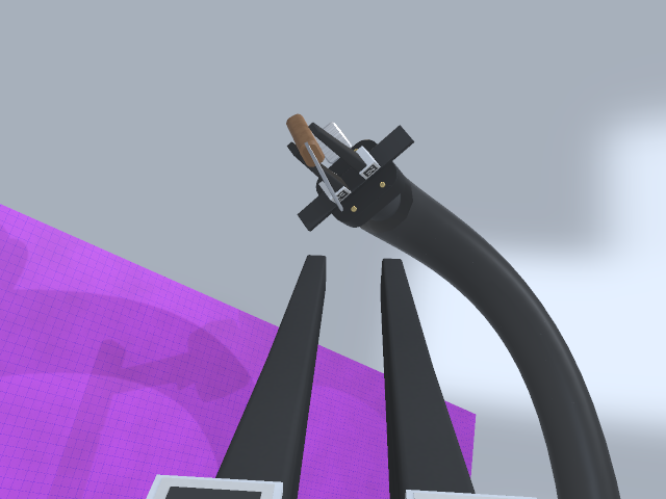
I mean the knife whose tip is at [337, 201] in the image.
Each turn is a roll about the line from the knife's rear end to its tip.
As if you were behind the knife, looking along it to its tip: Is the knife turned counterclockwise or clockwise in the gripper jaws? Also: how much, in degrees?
counterclockwise, 14.0 degrees
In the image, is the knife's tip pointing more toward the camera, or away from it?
toward
